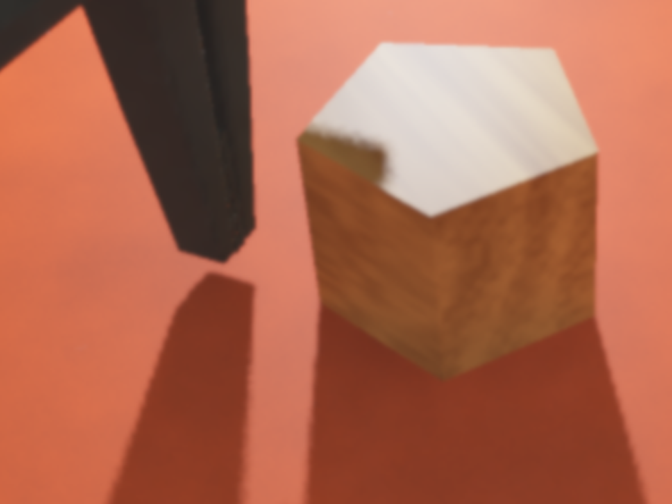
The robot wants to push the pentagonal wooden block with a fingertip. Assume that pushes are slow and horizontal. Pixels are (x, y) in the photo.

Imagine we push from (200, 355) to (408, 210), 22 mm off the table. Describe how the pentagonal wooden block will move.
It slides along with almost no turn.
